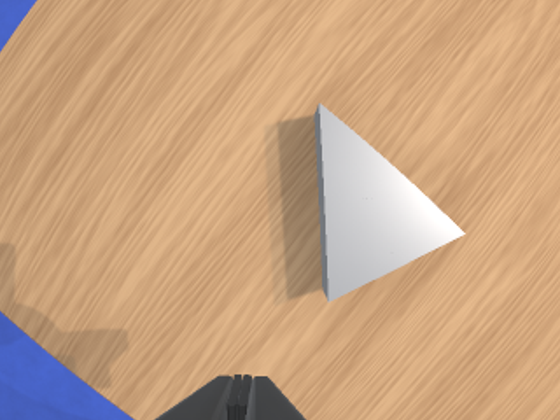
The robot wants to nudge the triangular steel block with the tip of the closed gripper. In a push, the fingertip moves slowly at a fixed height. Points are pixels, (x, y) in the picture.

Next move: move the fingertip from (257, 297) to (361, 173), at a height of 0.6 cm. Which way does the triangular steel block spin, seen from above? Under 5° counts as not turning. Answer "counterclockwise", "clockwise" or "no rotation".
clockwise
